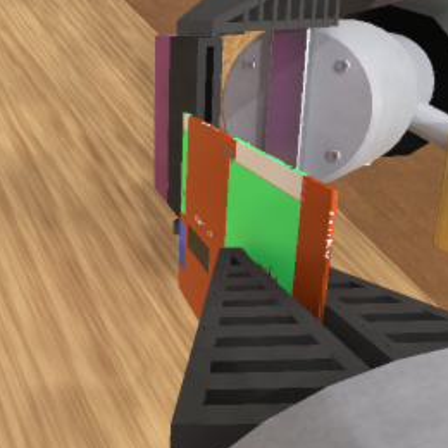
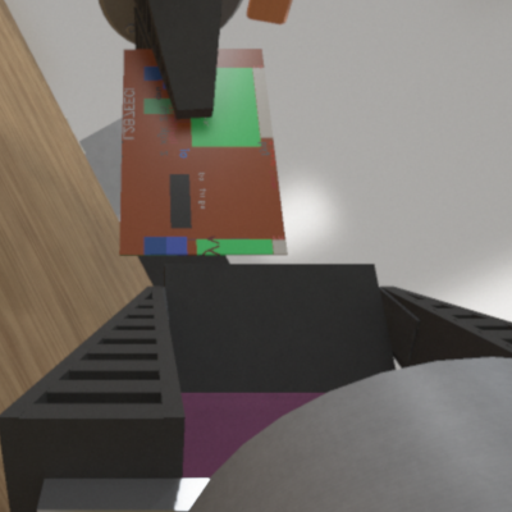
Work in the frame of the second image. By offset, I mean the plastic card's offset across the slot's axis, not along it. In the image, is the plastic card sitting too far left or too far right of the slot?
Left

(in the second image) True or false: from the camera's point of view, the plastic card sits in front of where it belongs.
False

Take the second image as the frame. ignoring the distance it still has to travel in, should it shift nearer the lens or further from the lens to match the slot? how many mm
nearer the lens, 5.2 mm
